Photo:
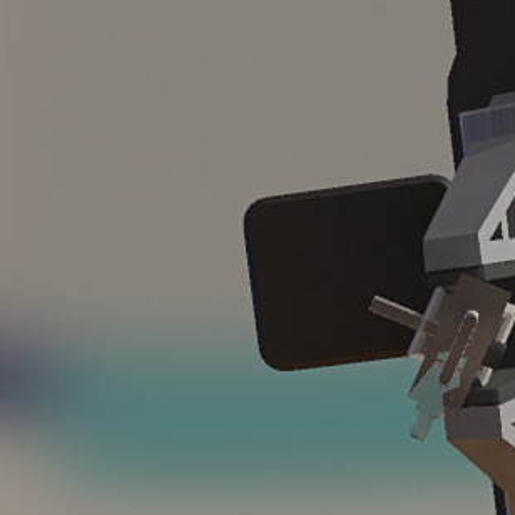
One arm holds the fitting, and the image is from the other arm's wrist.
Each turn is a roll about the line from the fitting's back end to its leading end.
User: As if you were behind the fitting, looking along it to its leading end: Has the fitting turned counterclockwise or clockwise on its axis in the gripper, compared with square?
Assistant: Counterclockwise
